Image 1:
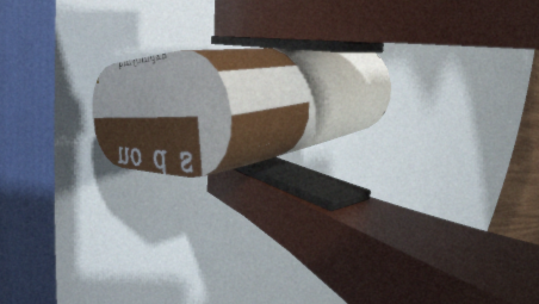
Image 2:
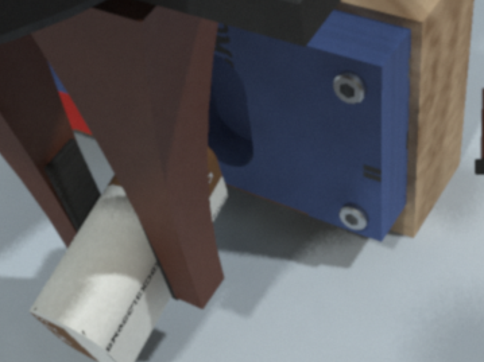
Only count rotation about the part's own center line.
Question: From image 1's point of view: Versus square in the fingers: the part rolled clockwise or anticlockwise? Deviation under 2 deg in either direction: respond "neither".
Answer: Anticlockwise
